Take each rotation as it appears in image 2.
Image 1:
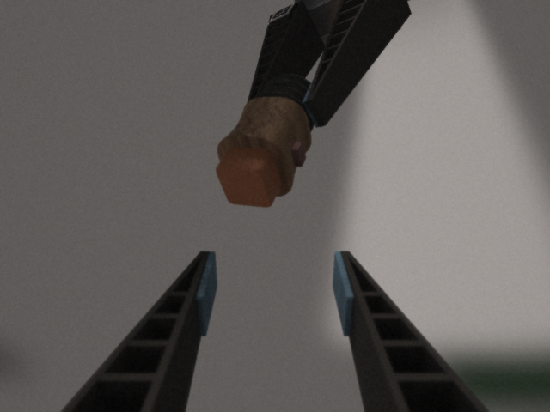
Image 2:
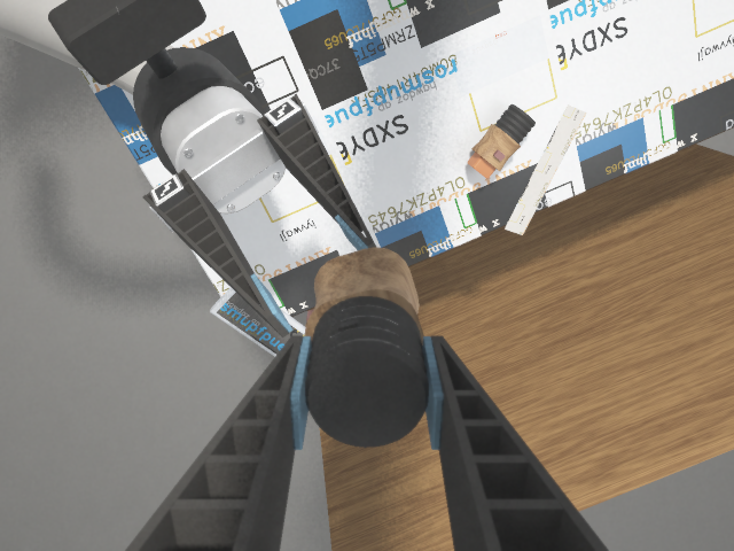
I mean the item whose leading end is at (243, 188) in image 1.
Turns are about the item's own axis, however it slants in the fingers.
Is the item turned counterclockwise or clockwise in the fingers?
Counterclockwise
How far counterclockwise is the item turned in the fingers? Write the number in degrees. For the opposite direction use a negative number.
17.4
